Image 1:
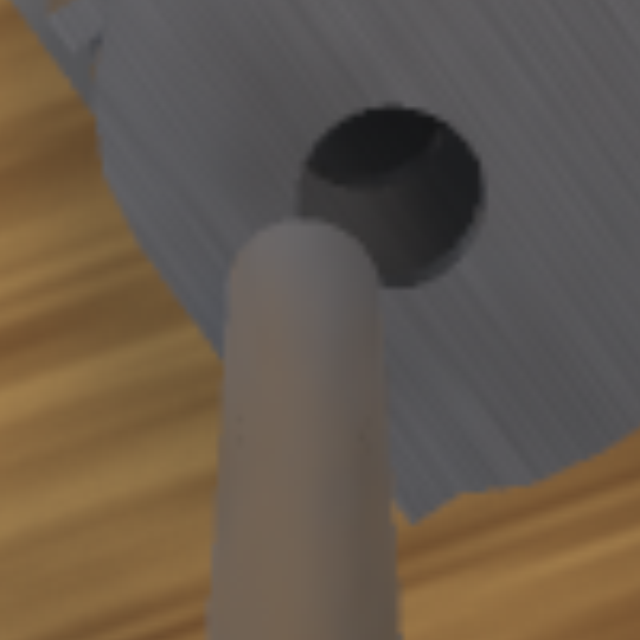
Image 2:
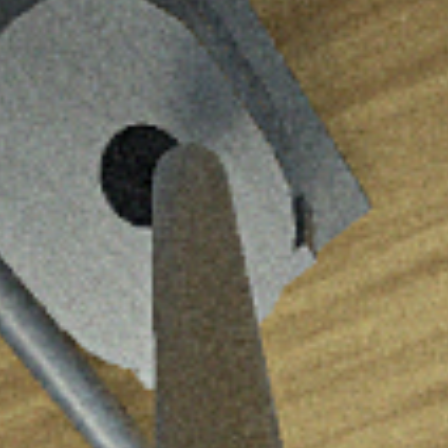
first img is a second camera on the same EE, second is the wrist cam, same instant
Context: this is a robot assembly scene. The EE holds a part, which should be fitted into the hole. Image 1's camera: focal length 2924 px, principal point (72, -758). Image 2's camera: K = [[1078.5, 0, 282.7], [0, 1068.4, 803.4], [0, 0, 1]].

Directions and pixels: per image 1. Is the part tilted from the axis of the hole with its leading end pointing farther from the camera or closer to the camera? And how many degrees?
1.4° farther
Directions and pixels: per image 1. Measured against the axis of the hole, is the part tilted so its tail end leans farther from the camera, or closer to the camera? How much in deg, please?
1.4° closer
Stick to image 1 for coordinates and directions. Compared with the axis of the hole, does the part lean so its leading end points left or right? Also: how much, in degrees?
4.9° right
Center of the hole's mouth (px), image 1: (391, 198)
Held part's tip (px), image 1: (304, 293)
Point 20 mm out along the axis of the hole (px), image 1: (430, 334)
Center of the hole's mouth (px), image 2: (146, 178)
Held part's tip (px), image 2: (190, 186)
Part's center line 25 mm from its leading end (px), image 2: (197, 245)
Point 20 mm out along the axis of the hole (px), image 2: (131, 219)
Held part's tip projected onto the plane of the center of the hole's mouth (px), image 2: (196, 165)
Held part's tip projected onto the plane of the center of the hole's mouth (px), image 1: (289, 219)
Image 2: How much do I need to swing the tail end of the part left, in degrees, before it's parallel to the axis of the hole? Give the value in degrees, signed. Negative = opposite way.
5.1
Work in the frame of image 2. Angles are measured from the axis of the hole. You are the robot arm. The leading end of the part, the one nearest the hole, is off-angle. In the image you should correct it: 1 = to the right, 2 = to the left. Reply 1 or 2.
1
